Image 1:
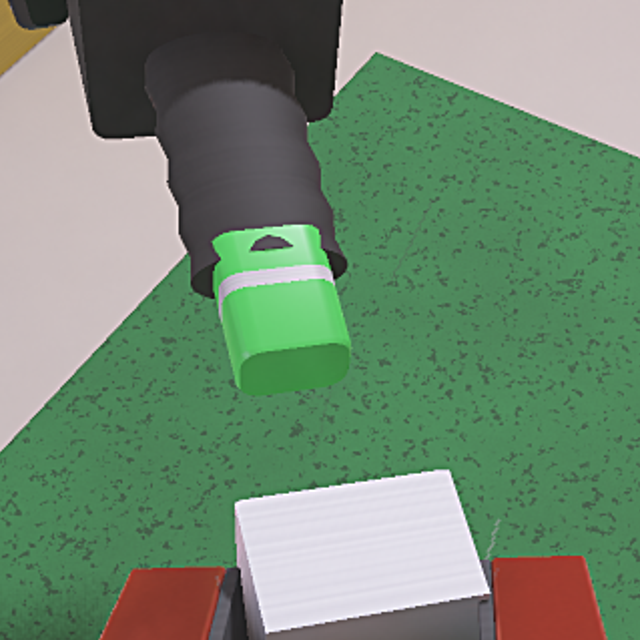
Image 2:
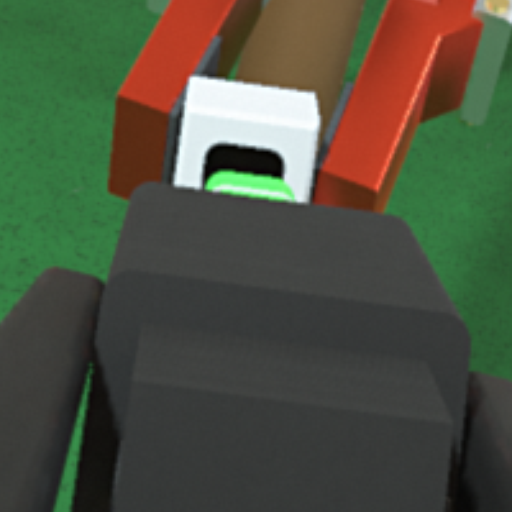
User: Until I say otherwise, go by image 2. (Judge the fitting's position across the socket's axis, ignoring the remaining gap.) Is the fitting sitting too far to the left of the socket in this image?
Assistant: No

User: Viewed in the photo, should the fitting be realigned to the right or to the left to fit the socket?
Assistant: Left

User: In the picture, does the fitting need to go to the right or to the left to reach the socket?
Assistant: It needs to go to the left.

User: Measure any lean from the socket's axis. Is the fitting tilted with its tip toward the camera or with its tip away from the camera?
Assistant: It's tilted 8° with its tip away from the camera.

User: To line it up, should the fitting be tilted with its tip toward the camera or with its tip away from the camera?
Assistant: Tilt it 8° with its tip toward the camera.

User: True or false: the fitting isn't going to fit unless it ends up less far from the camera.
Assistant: False

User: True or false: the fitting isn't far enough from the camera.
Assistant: True

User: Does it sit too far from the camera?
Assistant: No.

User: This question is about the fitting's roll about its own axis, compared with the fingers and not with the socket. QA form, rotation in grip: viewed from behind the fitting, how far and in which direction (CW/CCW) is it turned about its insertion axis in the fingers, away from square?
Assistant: 6° CCW

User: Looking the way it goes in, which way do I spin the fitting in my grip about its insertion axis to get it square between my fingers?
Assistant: Clockwise

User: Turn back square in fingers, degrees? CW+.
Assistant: +6°
